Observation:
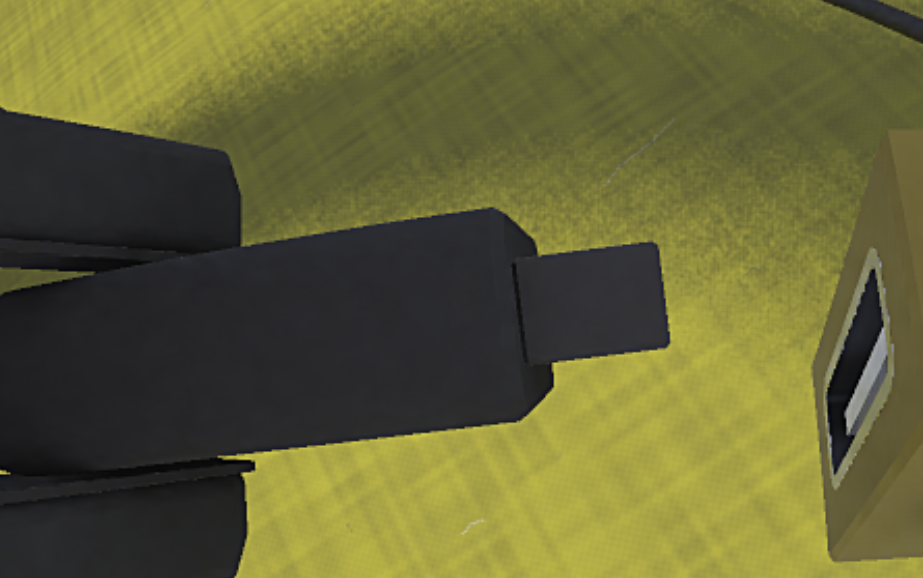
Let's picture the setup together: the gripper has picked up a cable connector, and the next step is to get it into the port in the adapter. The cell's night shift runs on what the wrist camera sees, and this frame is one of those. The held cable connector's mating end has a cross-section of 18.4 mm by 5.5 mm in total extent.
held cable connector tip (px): [657, 297]
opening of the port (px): [852, 383]
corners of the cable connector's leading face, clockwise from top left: [658, 239], [671, 348], [657, 340], [647, 261]
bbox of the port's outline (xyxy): [825, 259, 890, 478]
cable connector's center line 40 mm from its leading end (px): [60, 380]
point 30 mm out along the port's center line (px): [362, 402]
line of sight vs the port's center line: 79°
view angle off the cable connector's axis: 88°
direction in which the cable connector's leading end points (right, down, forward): [0.99, -0.12, -0.03]
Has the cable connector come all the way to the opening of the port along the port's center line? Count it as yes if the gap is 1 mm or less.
no
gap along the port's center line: 12 mm
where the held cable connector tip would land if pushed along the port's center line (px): [849, 290]
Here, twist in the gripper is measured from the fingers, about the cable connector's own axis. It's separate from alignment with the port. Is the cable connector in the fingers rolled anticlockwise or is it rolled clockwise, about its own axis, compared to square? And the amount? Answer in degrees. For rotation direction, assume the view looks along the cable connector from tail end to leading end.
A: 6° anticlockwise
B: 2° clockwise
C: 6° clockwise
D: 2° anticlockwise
B
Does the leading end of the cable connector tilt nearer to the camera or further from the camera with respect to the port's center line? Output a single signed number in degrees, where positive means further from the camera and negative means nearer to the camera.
2
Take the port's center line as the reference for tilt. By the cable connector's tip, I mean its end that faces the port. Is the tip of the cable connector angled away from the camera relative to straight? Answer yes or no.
yes
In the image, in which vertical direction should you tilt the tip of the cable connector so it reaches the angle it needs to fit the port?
Down
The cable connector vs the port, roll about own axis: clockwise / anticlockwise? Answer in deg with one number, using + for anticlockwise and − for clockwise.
-26
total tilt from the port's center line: 5°
